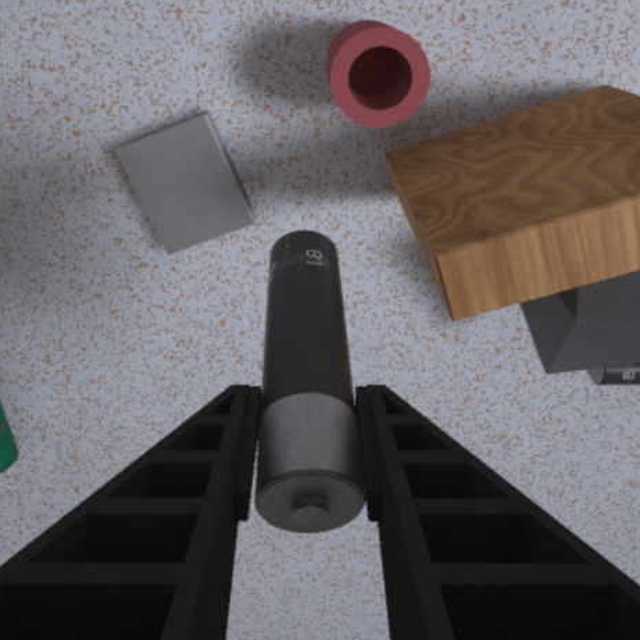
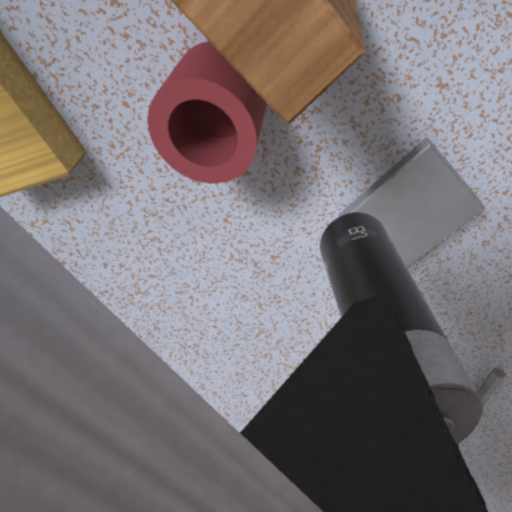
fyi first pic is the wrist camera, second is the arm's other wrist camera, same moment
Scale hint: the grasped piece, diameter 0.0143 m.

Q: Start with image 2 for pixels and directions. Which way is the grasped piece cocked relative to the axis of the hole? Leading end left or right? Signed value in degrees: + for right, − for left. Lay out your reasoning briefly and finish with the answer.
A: Leading end at (353, 243)
10 mm back along its center line: (364, 268)
If it were straight, that would be at (355, 272)
The difference has a component of 7.0 px right
At about 5.09 px/mm, that's 7.0 / 5.09 = 1.4 mm
Its tail end leans asin(1.4 / 10) = 8° that way, so its leading end points left
So: -8

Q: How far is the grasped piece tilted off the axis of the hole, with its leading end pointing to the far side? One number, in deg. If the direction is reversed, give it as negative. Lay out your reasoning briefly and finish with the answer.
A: Leading end at (353, 243)
10 mm back along its center line: (364, 268)
If it were straight, that would be at (355, 272)
The difference has a component of 5.6 px to the near side
At about 4.31 px/mm, that's 5.6 / 4.31 = 1.3 mm
Its tail end leans asin(1.3 / 10) = 7° that way, so its leading end points to the far side
So: +7
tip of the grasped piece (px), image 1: (303, 256)
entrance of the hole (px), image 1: (380, 78)
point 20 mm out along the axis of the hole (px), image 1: (391, 92)
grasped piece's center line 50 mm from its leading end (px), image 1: (310, 505)
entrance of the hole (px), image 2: (203, 134)
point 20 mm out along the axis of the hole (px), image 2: (187, 171)
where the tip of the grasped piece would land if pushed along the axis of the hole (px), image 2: (347, 159)
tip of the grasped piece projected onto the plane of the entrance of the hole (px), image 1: (304, 189)
